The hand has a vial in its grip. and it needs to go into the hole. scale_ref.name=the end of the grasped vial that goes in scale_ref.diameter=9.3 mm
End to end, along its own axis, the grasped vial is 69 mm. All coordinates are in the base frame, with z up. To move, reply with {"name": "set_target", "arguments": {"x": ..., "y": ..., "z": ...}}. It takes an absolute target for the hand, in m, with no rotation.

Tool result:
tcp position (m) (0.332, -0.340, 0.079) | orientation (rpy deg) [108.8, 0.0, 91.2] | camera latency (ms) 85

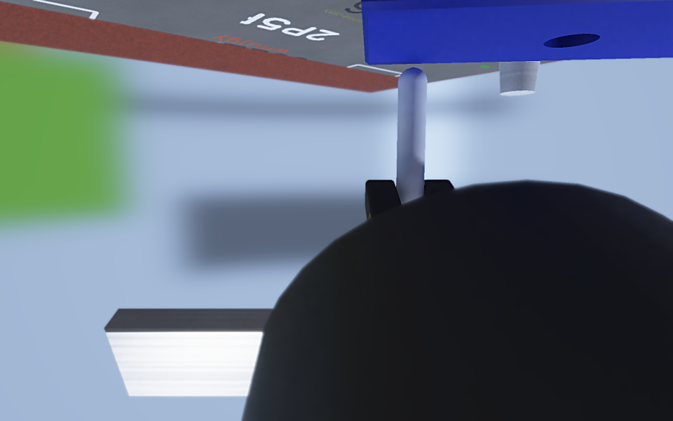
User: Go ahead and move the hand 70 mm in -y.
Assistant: {"name": "set_target", "arguments": {"x": 0.332, "y": -0.410, "z": 0.079}}
